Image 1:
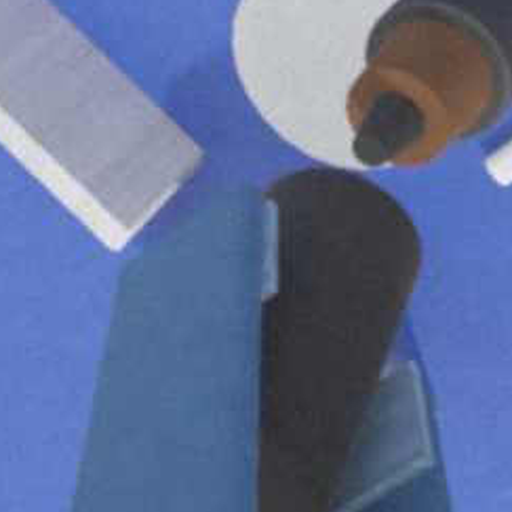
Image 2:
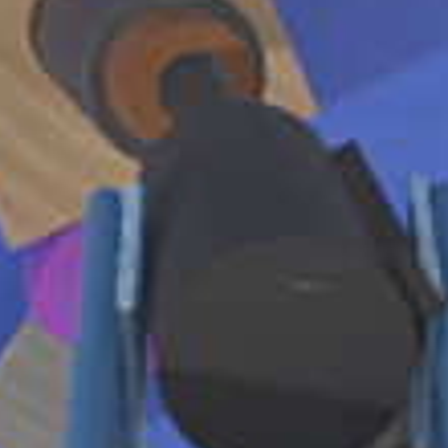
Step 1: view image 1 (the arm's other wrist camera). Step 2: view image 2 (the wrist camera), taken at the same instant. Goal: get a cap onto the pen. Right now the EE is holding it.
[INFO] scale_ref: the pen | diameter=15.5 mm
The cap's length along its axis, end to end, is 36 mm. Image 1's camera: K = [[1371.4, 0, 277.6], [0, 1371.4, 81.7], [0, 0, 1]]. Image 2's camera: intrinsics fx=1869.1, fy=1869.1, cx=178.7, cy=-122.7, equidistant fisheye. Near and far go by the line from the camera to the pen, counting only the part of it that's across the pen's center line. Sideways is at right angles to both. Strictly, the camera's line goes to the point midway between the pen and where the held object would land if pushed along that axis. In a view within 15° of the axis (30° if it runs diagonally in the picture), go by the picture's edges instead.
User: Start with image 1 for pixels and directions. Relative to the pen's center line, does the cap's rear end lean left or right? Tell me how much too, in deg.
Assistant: Right, 8.3°
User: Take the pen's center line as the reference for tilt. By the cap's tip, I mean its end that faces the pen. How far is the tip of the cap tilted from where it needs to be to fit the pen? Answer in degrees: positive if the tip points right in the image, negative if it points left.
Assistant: -8.3°
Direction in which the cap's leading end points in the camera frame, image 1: [0.31, -0.48, 0.82]
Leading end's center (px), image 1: (336, 241)
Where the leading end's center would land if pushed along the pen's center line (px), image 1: (416, 141)
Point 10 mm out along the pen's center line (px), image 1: (331, 195)
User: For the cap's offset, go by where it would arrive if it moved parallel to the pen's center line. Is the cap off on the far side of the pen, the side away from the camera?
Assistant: No
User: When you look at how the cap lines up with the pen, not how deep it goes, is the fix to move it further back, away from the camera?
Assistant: Yes
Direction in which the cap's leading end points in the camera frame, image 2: [-0.06, -0.15, 0.99]
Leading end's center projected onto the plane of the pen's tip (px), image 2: (198, 164)
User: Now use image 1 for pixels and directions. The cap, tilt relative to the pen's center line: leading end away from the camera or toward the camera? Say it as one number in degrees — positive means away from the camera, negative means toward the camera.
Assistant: 5.8
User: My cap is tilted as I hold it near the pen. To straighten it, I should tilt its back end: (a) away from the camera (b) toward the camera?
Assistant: a
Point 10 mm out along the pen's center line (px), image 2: (225, 109)
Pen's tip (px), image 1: (369, 151)
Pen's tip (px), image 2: (207, 97)
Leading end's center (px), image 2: (238, 199)
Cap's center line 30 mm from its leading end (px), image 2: (277, 327)
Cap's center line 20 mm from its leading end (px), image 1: (276, 366)
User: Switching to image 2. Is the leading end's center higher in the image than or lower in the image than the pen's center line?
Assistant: Lower
